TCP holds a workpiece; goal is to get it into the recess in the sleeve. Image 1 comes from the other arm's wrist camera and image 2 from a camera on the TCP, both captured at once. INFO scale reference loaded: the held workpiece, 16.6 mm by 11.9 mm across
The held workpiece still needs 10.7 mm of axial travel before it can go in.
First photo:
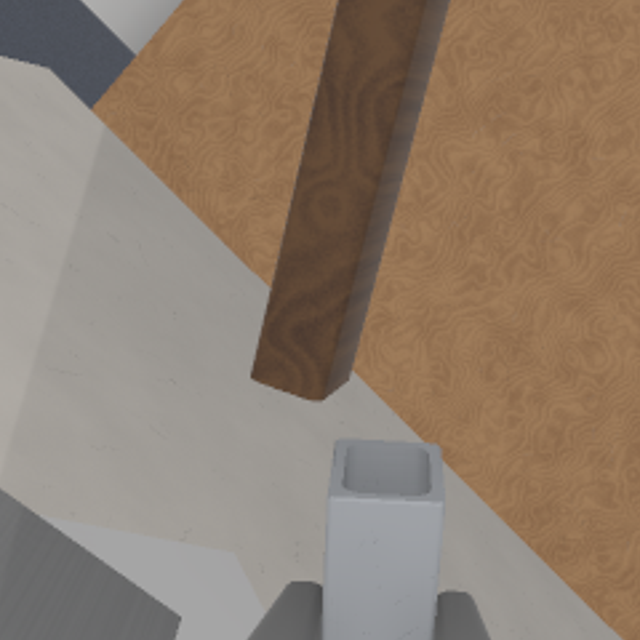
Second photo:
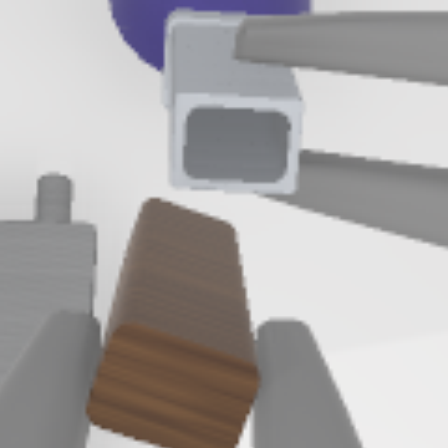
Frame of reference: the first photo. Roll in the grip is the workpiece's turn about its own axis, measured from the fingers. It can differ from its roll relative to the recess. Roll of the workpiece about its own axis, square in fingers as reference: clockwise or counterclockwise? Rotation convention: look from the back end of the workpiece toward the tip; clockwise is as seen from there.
clockwise
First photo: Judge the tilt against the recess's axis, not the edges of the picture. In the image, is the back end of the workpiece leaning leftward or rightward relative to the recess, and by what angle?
Rightward, 11°
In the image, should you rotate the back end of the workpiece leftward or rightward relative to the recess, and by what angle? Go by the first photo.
Leftward, 11°
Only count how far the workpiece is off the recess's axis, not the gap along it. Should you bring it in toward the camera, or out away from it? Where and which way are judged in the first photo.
In toward the camera
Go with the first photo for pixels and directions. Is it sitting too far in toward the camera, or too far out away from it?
Too far out away from it
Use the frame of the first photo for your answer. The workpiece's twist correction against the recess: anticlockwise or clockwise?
The twist correction is anticlockwise.
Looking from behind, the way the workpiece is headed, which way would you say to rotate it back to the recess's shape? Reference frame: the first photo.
Counterclockwise.
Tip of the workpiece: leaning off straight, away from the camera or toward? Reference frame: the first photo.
Toward
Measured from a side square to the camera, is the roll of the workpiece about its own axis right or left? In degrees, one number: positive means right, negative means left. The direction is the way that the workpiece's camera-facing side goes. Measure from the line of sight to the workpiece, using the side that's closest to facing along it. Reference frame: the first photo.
-16
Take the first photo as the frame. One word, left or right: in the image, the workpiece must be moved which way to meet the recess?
right
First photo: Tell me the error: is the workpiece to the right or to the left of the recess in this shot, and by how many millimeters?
To the left, 14.0 millimeters
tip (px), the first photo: [301, 378]
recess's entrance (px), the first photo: [387, 468]
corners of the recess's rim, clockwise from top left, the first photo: [347, 442], [428, 447], [432, 497], [341, 492]
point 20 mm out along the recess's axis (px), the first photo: [396, 345]
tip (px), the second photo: [181, 243]
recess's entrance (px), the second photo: [236, 145]
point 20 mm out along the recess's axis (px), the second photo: [242, 184]
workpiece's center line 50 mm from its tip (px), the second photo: [177, 314]
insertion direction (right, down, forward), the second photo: [-0.09, -0.29, 0.95]
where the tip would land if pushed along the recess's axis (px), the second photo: [180, 220]
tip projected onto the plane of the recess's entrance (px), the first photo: [299, 440]
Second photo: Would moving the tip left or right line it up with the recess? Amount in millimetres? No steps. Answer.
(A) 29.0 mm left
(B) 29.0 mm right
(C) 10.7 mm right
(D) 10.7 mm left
C
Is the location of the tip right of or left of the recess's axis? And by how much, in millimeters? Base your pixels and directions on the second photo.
left, 10.7 mm
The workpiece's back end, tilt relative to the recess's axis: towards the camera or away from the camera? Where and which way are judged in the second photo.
towards
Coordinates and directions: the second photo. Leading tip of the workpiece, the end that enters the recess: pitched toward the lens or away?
Away
